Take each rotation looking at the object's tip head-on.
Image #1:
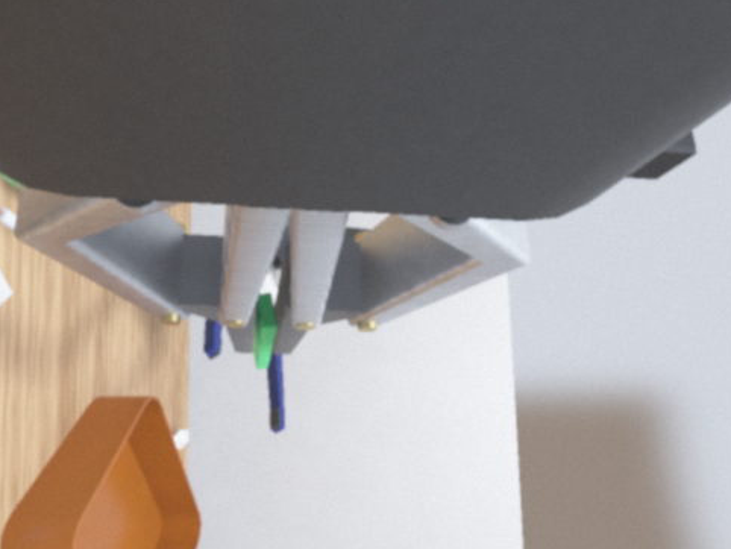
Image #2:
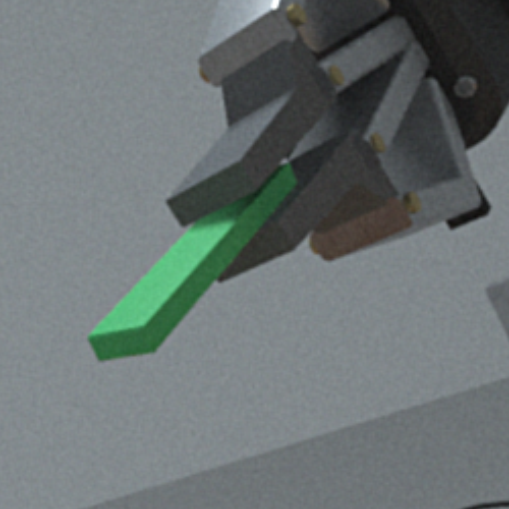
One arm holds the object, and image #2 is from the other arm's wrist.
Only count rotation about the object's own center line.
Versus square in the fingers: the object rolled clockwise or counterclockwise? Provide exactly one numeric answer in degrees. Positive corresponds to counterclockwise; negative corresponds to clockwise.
-11
